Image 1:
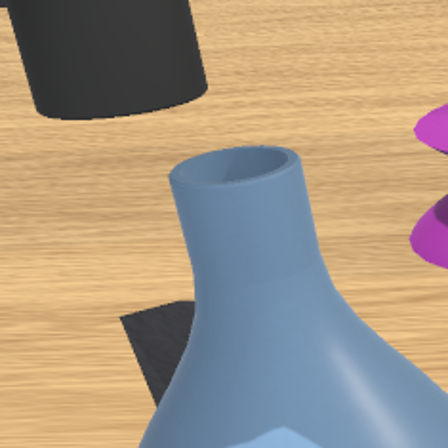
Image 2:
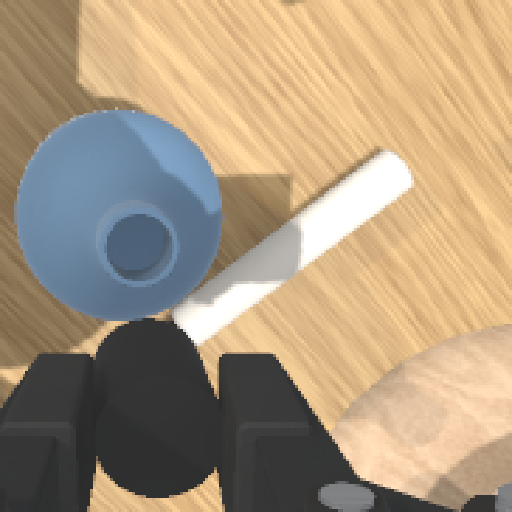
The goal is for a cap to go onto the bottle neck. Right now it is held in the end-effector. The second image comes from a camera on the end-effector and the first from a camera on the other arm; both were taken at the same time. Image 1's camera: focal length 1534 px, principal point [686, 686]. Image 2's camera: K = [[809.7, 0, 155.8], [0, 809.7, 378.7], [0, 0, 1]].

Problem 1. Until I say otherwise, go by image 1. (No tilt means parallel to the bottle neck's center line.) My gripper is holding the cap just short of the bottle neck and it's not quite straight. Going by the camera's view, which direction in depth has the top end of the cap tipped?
Away from the camera
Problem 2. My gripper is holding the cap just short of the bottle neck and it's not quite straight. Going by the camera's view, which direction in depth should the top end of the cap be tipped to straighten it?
Toward the camera
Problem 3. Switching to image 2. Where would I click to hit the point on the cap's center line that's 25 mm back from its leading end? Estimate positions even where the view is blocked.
[159, 432]
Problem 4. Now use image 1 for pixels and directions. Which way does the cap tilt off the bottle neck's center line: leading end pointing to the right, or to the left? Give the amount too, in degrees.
left, 1 deg
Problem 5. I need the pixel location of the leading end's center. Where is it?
[123, 100]
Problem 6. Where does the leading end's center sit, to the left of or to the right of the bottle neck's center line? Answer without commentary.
left
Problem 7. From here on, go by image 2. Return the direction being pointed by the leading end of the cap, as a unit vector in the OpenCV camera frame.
[-0.08, -0.35, 0.93]
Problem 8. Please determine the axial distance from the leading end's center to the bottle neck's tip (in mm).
3.6 mm
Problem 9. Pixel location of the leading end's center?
[146, 370]
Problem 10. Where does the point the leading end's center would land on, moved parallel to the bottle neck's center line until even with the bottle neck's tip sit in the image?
[144, 363]
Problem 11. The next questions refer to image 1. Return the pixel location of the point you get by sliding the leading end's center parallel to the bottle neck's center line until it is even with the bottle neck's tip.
[133, 135]
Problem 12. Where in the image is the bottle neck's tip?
[234, 164]
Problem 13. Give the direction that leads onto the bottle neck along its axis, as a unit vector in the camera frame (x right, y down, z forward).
[0.06, 0.81, 0.59]
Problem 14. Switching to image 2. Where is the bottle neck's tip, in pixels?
[139, 248]
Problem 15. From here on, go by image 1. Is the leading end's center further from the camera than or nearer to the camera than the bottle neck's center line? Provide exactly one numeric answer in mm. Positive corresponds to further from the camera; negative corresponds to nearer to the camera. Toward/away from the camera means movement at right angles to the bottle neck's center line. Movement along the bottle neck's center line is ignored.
+17.1
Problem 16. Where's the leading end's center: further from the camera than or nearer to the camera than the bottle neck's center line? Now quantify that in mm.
further, 17.1 mm
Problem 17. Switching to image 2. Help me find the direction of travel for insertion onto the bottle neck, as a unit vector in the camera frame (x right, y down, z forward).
[-0.12, -0.31, 0.94]
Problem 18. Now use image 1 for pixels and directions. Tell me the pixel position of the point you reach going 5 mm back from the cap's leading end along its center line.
[111, 51]
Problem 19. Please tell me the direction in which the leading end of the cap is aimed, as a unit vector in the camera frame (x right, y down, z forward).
[0.07, 0.84, 0.54]
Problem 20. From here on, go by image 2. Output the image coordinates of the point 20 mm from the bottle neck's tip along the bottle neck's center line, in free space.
[153, 270]
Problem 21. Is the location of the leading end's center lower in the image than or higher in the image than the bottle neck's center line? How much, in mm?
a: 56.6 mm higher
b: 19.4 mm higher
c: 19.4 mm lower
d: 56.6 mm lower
c
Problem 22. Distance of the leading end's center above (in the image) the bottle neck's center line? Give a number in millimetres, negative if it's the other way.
-19.4
